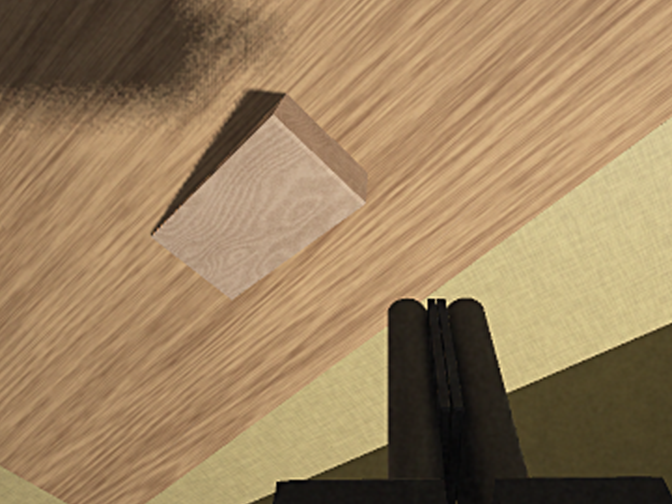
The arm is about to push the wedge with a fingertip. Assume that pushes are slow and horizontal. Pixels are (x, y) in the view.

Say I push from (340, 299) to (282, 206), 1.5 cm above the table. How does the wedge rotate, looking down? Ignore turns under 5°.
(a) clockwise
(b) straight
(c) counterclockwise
b
